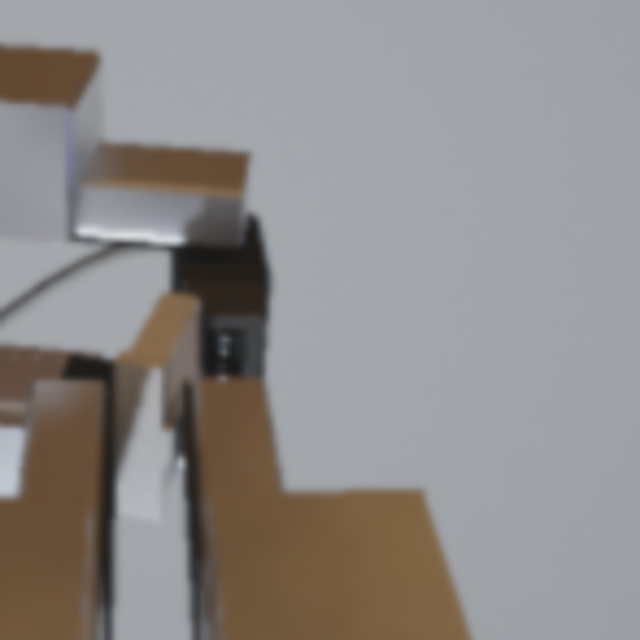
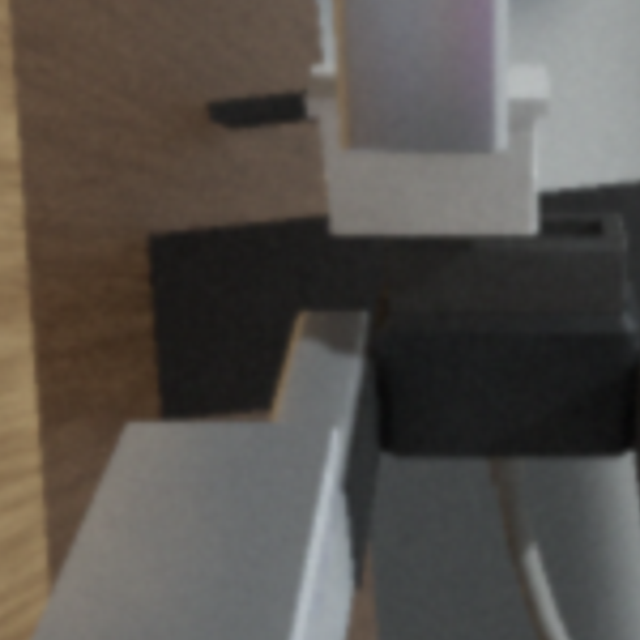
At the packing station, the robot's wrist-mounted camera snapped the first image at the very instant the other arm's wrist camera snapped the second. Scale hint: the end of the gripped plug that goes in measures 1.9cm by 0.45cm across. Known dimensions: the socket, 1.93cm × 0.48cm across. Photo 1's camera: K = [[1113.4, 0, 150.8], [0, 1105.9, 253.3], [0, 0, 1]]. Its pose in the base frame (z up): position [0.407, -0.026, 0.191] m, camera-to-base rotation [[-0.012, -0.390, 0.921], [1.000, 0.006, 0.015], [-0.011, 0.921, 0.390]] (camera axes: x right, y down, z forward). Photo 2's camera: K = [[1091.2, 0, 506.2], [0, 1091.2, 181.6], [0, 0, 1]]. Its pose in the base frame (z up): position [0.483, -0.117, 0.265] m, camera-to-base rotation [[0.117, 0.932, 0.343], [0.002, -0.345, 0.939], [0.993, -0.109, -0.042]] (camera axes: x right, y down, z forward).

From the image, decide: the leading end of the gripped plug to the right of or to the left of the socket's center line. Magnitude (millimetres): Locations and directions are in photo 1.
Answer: 4.9 mm left

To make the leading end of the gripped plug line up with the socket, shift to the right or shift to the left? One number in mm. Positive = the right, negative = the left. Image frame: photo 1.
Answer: 4.9

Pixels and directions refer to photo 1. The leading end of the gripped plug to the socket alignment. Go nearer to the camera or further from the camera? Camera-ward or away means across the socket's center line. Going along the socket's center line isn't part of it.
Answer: further

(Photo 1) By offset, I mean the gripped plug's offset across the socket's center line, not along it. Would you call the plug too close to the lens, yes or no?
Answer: Yes

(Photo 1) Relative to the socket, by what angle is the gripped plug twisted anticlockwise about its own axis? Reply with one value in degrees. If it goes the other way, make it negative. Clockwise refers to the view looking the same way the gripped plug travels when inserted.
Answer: 1

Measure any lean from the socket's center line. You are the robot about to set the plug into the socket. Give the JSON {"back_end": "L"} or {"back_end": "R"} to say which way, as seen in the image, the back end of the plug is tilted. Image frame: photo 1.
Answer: {"back_end": "L"}

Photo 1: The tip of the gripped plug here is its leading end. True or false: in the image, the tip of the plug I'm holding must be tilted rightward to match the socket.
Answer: False
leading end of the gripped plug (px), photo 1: (179, 361)
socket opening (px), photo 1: (223, 393)
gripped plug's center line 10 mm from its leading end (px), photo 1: (154, 412)
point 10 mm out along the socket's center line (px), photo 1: (229, 446)
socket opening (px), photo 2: (506, 228)
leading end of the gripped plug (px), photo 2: (434, 220)
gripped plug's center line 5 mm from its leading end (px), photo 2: (432, 179)
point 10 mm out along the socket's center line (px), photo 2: (506, 133)
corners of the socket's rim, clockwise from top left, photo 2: (412, 218), (600, 219), (604, 237), (408, 237)
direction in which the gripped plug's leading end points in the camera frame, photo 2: [-0.01, 0.79, 0.62]
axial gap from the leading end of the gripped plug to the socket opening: 3.1 mm
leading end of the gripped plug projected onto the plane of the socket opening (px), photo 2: (434, 250)
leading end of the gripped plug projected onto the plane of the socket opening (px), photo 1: (178, 346)
